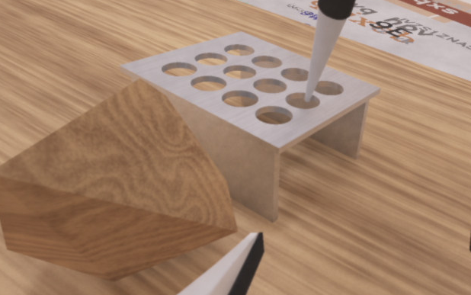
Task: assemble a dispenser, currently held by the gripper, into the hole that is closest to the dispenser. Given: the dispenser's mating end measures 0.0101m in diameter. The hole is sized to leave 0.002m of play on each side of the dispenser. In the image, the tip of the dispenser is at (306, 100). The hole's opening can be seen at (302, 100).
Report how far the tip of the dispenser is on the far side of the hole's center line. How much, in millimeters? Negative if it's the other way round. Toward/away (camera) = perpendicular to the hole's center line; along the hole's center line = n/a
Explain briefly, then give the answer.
Bottom at (306, 100), hole at (302, 100)
Gap along the axis ≈ 0.7 mm
Pushed straight in, it lands at (306, 101)
Its miss has a component of 1.1 px toward the camera
Scale that way ≈ 1.16 px/mm
Offset = 1.1 / 1.16 = 0.9 mm
So: -0.9

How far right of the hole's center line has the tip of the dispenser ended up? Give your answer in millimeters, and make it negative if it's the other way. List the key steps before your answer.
Bottom at (306, 100), hole at (302, 100)
Gap along the axis ≈ 0.7 mm
Pushed straight in, it lands at (306, 101)
Its miss has a component of 4.0 px right
Scale that way ≈ 2.5 px/mm
Offset = 4.0 / 2.5 = 1.6 mm
So: 1.6

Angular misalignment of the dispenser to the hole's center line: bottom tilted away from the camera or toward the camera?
Away

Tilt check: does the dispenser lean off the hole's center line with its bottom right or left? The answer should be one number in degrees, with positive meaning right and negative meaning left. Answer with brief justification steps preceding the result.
Bottom at (306, 100)
30 mm back along its center line: (326, 33)
If it were straight, that would be at (312, 23)
The difference has a component of 14.4 px right
At about 2.86 px/mm, that's 14.4 / 2.86 = 5.0 mm
Its upper end leans asin(5.0 / 30) = 10° that way, so its bottom points left
So: -10
